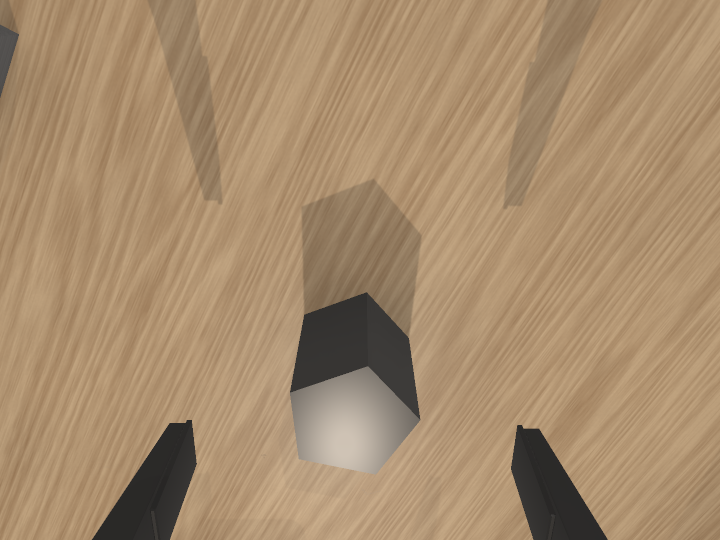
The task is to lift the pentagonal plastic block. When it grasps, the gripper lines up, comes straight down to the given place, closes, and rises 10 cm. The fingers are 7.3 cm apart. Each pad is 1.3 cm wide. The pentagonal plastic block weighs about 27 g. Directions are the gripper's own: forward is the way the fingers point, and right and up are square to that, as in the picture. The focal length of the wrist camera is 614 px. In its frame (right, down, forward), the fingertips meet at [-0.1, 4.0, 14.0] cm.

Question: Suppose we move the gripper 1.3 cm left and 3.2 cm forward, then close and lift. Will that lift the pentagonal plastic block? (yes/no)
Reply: yes
